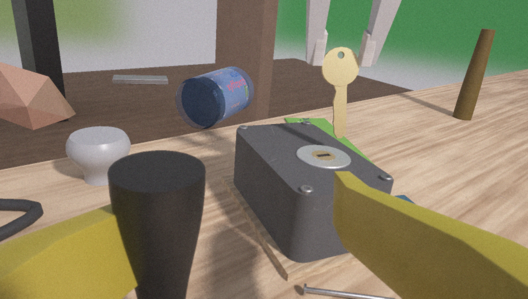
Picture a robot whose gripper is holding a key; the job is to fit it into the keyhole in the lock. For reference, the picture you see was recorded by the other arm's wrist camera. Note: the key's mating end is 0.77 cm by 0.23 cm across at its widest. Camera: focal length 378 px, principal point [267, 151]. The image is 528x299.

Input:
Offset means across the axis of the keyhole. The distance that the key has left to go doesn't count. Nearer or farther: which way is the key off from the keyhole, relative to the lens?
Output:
Farther
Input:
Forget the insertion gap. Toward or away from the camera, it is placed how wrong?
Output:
Too far away from the camera
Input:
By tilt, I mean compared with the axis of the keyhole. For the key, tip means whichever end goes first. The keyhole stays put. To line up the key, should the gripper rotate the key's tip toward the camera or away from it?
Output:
Rotate the tip 10° away from the camera.
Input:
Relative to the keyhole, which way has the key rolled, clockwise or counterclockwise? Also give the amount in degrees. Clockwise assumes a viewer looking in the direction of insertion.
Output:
Unclear from this view: somewhere between 45 deg clockwise and 10 deg clockwise. A closer look or another angle would help.
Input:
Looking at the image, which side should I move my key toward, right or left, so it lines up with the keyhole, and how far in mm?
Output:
Left, 7 mm
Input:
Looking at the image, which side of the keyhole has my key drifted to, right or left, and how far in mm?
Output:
Right, 7 mm
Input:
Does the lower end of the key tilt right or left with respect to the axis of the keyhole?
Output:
right
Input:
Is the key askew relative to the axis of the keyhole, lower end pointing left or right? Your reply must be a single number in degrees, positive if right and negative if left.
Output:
9
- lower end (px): [338, 137]
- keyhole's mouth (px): [323, 155]
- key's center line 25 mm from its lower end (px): [339, 94]
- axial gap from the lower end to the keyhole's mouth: 8 mm
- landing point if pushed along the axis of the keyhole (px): [336, 151]
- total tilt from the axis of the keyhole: 13 deg
